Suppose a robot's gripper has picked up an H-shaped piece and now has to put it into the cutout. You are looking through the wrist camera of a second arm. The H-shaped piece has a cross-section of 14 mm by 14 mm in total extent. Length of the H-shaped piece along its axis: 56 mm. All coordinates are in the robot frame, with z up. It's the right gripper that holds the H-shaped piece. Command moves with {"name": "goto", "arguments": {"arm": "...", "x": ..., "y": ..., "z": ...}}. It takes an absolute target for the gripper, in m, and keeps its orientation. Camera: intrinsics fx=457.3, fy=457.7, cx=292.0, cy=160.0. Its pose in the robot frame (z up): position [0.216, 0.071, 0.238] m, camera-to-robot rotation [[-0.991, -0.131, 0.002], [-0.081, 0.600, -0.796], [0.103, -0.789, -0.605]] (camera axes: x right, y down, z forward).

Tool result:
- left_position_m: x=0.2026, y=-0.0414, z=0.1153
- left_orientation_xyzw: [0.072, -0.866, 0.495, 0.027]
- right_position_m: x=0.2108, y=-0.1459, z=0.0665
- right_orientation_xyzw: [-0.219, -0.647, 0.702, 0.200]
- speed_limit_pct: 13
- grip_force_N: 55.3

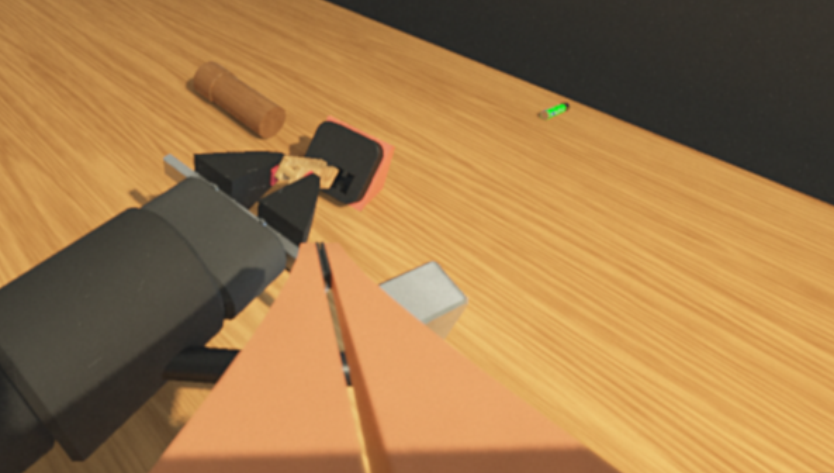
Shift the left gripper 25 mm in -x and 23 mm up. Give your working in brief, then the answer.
Now at x=0.2026, y=-0.0414, z=0.1153
Move by x=-0.0250, y=0.0000, z=0.0230
x: 0.2026 - 0.0250 = 0.1776
y: -0.0414 + 0.0000 = -0.0414
z: 0.1153 + 0.0230 = 0.1383
Answer: {"name": "goto", "arguments": {"arm": "left", "x": 0.1776, "y": -0.0414, "z": 0.1383}}
